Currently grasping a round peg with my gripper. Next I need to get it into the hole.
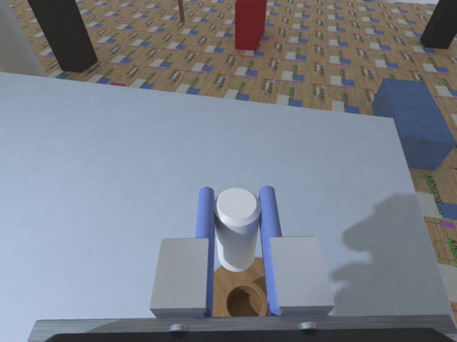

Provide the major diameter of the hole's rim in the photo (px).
37 px
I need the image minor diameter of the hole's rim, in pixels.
34 px
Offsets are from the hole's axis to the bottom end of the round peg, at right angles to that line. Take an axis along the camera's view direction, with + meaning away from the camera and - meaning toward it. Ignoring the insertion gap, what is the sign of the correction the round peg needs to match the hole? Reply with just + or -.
-
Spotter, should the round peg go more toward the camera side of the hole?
Yes
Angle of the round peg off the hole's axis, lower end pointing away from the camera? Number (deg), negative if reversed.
0
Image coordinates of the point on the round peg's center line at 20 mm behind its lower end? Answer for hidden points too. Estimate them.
(236, 237)
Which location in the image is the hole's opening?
(244, 303)
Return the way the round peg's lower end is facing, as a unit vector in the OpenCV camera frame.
[0.01, 0.68, 0.73]
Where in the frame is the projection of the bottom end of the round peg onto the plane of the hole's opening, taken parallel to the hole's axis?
(235, 297)
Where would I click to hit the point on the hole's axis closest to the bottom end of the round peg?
(248, 263)
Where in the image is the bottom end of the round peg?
(236, 255)
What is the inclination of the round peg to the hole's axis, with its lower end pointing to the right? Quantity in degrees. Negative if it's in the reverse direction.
0
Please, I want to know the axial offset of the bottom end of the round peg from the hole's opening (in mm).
67.4 mm
